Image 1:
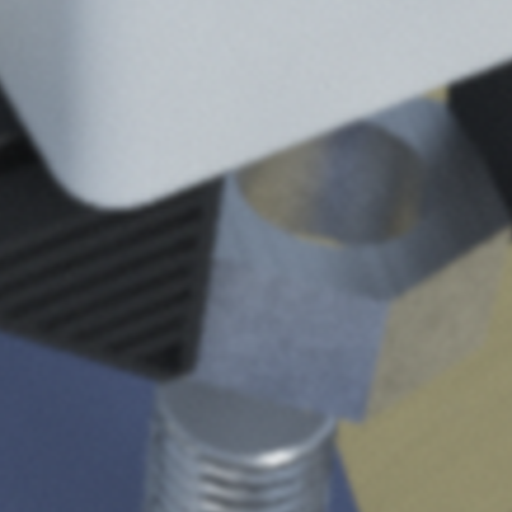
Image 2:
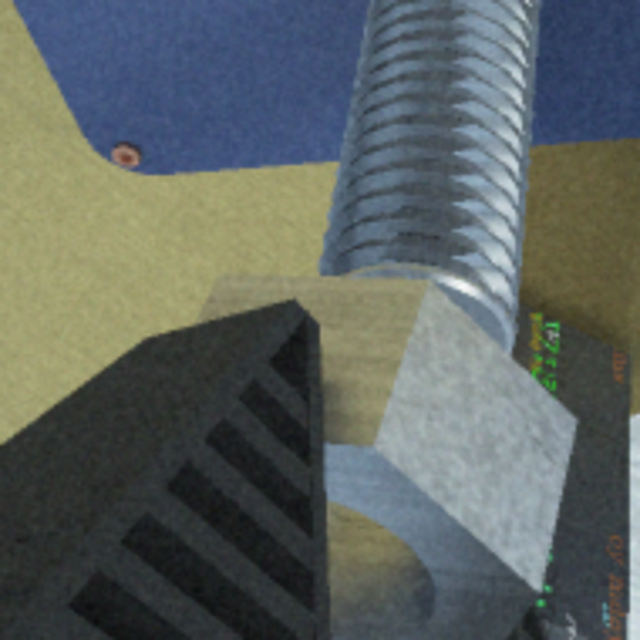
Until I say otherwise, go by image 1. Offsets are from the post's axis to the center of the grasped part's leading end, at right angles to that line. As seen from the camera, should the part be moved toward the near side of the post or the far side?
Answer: near
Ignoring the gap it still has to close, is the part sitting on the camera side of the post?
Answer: No
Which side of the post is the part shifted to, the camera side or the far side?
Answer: The far side, 3.2 mm.
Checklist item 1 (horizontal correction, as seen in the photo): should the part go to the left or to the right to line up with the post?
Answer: Left
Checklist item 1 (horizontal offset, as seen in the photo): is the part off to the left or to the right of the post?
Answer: Right
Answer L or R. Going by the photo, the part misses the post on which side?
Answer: R
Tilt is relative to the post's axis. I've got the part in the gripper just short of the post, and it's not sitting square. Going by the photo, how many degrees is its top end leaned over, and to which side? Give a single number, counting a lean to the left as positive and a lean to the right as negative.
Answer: -3.0°
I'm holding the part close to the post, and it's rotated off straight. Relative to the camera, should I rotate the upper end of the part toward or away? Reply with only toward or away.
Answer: toward
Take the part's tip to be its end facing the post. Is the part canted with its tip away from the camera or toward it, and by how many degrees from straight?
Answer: Tip toward the camera, 8.6°
